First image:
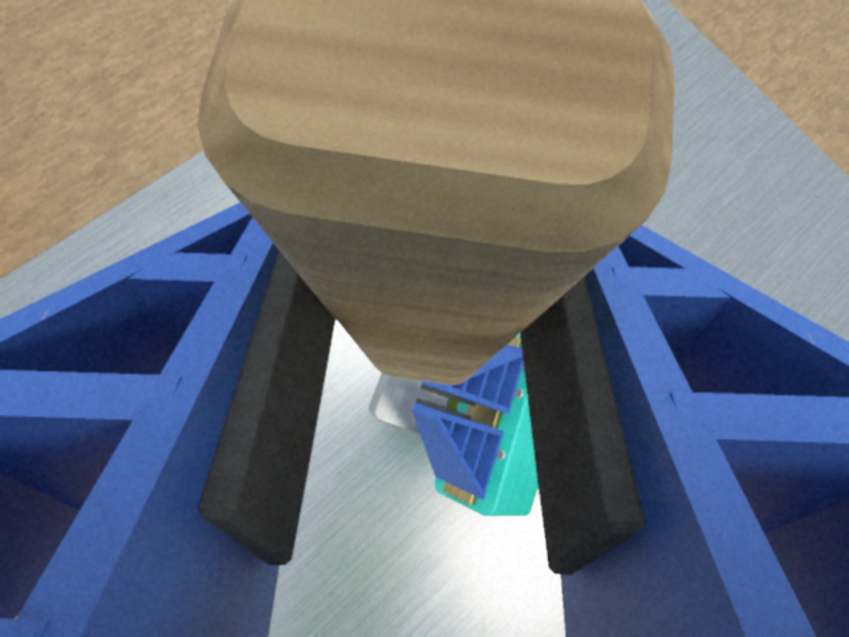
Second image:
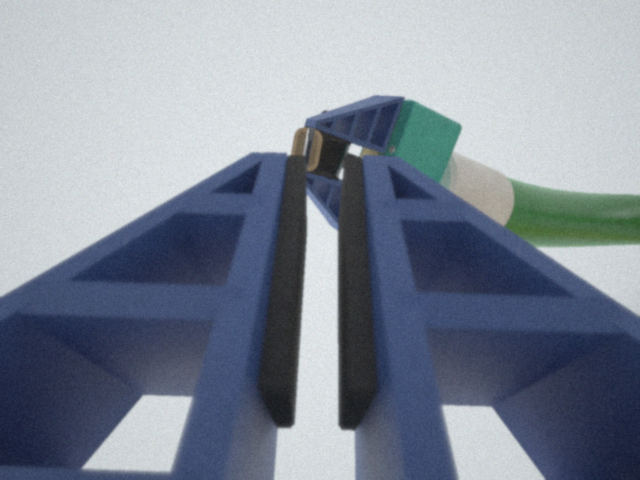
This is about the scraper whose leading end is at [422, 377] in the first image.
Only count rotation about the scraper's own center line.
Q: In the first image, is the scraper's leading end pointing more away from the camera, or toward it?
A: Away
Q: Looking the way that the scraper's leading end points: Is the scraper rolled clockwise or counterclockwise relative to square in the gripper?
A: Clockwise
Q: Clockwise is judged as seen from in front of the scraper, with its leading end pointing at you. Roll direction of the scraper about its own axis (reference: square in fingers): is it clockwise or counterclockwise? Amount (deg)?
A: 6.9° counterclockwise
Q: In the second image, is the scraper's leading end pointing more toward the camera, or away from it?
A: Toward
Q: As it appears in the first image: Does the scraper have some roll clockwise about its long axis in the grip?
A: Yes
